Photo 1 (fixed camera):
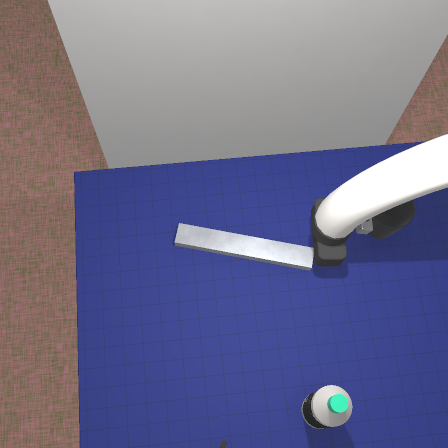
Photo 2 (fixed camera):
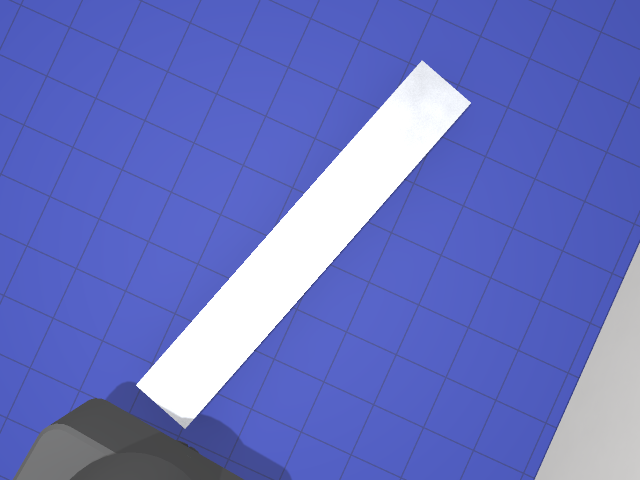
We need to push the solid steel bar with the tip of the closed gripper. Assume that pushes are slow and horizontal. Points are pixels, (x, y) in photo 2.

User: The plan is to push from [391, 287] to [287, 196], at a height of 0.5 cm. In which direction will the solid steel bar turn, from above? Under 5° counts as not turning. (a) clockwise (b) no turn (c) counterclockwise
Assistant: c
